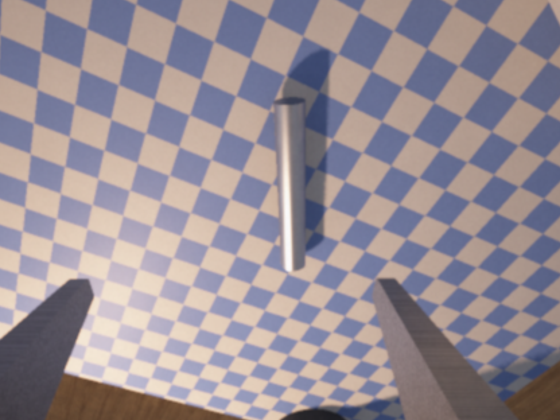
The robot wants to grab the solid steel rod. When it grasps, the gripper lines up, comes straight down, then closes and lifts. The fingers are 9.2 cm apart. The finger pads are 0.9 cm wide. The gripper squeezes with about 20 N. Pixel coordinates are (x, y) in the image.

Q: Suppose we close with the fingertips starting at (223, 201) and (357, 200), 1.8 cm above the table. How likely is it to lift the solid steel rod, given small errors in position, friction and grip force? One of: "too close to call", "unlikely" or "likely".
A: unlikely
